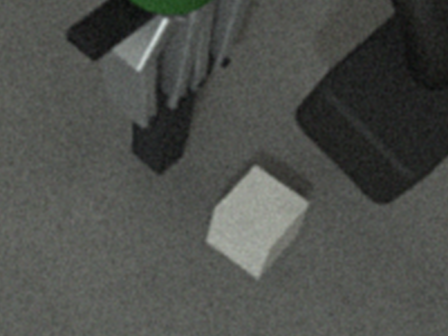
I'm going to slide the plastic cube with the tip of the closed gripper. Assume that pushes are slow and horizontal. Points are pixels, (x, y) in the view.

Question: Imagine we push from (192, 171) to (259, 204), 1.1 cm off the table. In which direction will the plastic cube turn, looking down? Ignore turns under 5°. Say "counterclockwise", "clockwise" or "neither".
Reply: clockwise
